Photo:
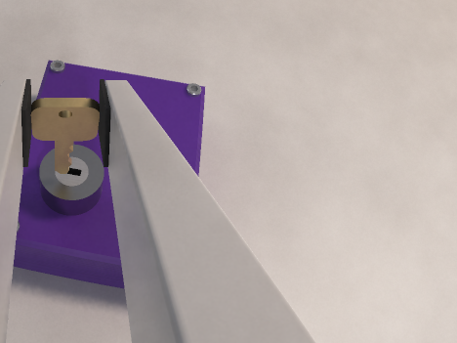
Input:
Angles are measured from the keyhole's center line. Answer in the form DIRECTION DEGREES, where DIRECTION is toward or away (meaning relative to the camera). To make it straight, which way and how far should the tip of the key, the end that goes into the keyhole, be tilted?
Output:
toward 4
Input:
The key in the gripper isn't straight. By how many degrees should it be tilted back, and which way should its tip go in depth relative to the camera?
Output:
4°, tip toward the camera
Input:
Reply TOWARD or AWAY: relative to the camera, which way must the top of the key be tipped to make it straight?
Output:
AWAY
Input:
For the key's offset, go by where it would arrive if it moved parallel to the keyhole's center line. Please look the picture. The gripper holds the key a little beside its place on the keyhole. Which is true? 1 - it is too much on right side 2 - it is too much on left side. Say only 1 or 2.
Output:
2
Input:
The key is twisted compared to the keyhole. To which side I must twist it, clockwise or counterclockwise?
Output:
Clockwise
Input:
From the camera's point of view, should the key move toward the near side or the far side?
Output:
Toward the far side.
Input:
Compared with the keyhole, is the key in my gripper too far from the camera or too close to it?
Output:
It's too close to the camera.
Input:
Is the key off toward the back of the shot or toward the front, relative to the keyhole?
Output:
Toward the front
